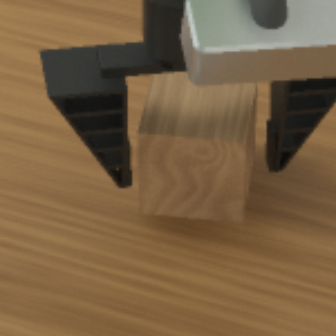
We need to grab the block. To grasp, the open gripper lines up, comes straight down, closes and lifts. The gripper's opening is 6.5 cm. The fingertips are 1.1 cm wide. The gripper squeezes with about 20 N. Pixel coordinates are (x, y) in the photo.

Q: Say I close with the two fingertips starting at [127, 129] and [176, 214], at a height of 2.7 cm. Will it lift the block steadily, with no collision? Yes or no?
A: No
